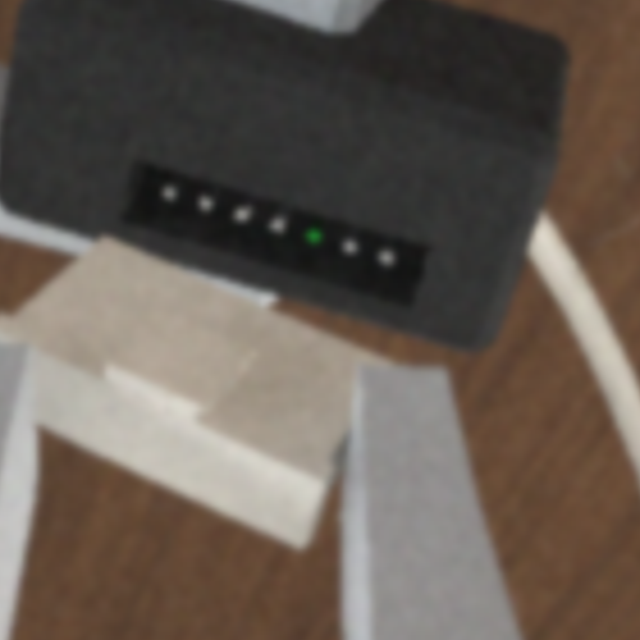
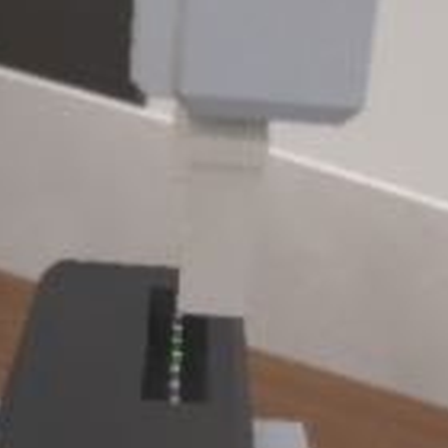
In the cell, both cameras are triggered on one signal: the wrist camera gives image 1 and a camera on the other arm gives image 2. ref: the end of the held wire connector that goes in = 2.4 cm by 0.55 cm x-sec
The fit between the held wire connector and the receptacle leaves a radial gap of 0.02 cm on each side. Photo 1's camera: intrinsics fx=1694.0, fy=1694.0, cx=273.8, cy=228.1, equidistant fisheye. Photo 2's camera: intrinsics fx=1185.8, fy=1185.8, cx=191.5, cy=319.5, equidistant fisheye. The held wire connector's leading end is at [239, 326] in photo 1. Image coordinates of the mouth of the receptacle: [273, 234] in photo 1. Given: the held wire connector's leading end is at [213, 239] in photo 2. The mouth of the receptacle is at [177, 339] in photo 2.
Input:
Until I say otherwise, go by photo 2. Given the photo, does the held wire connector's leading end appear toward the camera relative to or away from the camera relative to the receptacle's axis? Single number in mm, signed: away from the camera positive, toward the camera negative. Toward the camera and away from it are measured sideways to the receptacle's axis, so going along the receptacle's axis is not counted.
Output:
0
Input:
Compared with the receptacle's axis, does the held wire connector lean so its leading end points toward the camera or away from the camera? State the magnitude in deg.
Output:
11° away
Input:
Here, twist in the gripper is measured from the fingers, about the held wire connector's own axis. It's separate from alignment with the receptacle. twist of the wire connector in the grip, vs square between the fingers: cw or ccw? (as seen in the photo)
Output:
cw
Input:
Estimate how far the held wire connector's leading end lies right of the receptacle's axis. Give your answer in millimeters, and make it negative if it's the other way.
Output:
2
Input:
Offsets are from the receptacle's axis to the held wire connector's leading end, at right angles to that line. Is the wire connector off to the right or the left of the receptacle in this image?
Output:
The right
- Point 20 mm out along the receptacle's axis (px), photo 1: [213, 375]
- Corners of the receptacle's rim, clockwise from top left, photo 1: [132, 158], [432, 247], [412, 309], [120, 221]
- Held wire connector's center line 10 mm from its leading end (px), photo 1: [181, 392]
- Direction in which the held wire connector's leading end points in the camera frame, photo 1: [0.39, -0.41, 0.82]
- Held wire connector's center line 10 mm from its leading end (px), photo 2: [222, 137]
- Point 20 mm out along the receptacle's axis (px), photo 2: [194, 126]
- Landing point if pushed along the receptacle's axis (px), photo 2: [204, 341]
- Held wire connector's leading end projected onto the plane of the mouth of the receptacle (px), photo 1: [267, 260]
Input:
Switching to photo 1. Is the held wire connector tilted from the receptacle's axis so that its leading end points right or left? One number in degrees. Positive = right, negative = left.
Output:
11
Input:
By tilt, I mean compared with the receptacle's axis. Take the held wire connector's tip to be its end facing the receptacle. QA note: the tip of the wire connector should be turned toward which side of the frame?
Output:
Left
